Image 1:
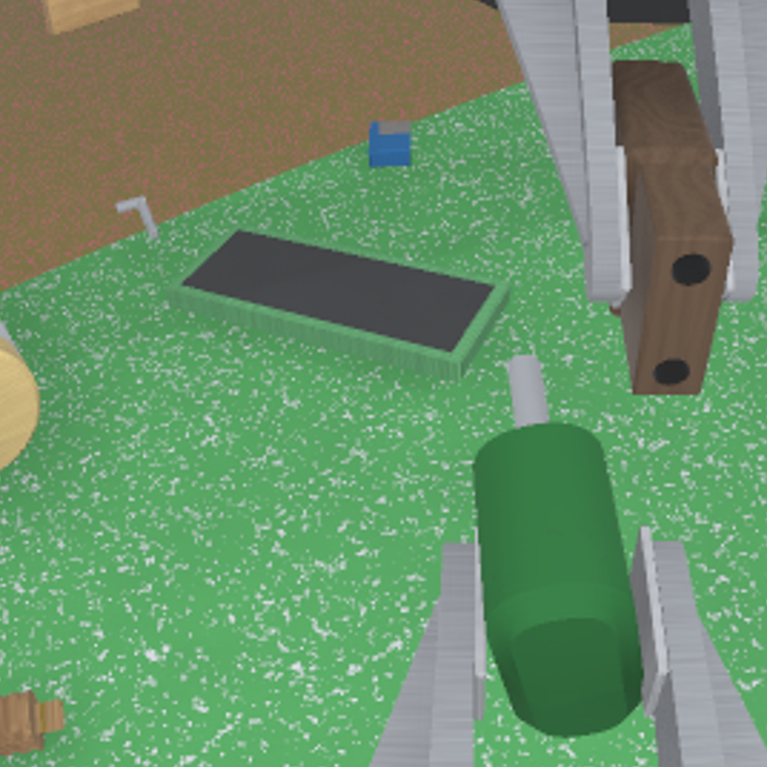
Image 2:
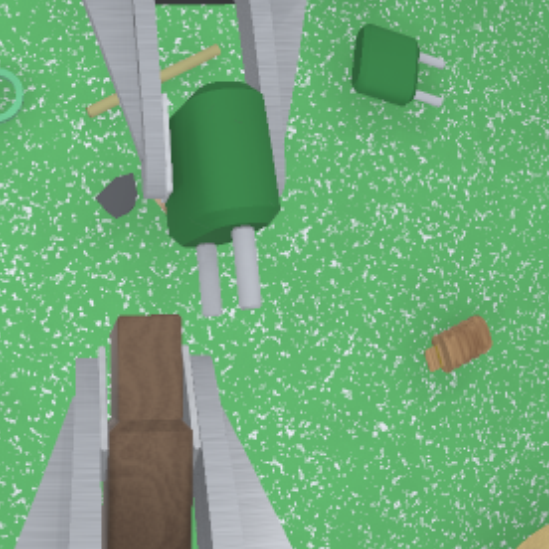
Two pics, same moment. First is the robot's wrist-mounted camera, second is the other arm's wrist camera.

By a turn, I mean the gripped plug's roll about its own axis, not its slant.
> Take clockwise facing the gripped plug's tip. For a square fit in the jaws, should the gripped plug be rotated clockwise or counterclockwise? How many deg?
12° counterclockwise

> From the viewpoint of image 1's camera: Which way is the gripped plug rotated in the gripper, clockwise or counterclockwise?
Counterclockwise

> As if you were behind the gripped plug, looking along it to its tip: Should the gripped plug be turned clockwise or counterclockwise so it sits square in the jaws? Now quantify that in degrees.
12° clockwise
